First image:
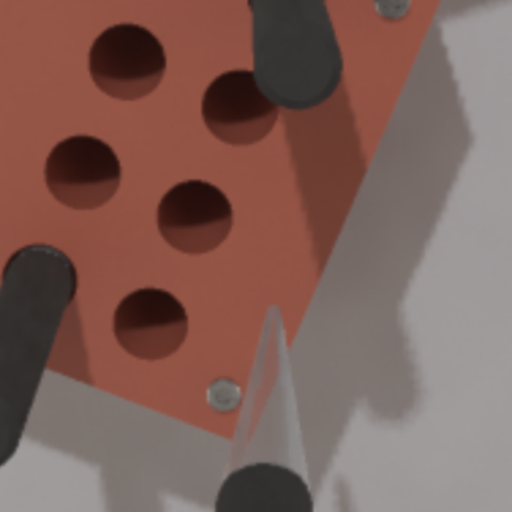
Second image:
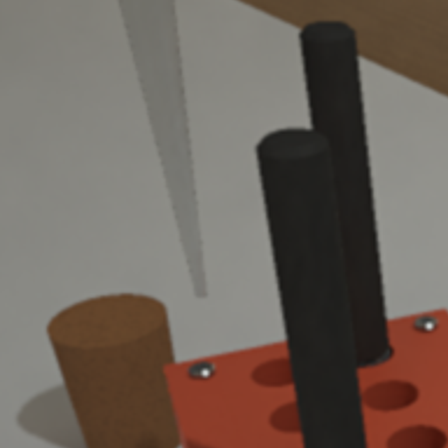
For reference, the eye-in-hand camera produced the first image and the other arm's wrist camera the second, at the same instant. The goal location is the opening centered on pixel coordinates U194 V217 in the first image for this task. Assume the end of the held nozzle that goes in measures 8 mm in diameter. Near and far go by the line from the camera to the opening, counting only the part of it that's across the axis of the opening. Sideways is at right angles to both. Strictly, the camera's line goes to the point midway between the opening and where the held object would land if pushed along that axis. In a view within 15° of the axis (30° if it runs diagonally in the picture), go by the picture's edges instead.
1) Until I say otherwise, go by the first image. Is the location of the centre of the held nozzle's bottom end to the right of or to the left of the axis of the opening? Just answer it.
Right
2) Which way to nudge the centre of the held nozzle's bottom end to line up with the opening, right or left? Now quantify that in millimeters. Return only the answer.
10 mm left
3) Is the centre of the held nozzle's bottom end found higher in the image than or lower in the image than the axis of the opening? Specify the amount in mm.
5 mm lower
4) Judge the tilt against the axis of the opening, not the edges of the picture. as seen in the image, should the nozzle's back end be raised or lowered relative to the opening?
it should be raised.
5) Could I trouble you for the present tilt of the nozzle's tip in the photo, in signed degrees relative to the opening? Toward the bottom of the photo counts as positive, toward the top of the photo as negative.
-2°
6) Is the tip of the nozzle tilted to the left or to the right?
The tip is tilted to the right.
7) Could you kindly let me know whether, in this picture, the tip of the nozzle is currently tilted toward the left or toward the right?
The tip is tilted toward the right.
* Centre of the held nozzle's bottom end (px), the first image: (273, 312)
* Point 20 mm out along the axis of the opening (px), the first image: (189, 257)
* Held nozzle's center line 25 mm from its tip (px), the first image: (270, 388)
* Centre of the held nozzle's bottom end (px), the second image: (201, 295)
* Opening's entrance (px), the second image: (299, 416)
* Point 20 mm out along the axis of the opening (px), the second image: (281, 305)
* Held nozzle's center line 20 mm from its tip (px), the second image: (177, 165)
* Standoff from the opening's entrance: 23 mm
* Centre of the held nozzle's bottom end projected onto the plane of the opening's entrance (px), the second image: (228, 427)
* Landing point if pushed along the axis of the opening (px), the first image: (271, 259)
